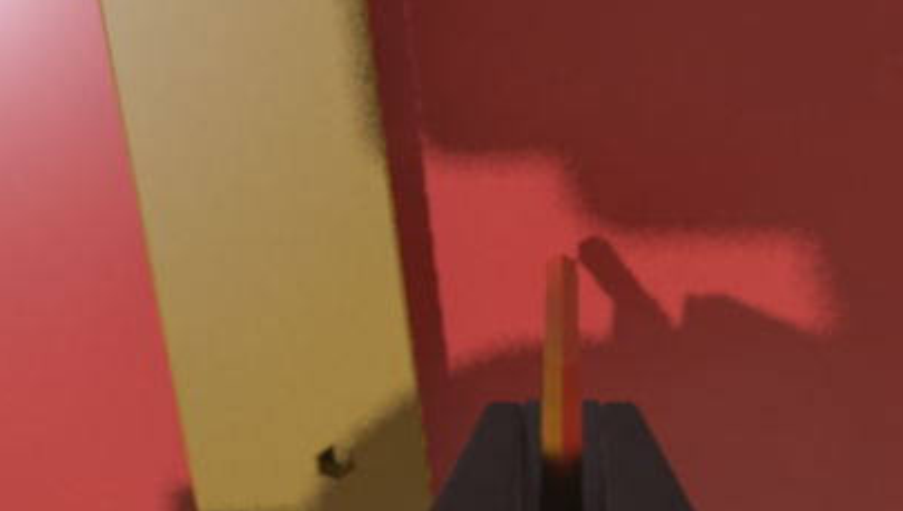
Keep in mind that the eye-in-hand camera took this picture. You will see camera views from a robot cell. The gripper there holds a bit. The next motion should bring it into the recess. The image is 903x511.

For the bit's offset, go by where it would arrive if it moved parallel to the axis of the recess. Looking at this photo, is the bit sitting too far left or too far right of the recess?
It's sitting too far right.
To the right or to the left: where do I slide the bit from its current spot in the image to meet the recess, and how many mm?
To the left, 22 mm
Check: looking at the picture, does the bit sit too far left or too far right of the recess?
Too far right
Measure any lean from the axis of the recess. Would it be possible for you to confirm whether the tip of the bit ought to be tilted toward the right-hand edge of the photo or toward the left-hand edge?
It ought to be tilted toward the left-hand edge.
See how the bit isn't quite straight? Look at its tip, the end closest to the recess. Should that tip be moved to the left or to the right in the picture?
Left
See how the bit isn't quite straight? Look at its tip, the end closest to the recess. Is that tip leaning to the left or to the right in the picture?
Right
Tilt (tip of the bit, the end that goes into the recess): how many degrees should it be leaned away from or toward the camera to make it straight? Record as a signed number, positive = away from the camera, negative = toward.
15°
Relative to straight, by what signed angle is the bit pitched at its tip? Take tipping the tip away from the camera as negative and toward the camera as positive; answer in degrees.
+15°
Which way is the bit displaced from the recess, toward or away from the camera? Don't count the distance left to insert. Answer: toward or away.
toward
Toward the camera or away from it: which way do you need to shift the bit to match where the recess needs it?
Away
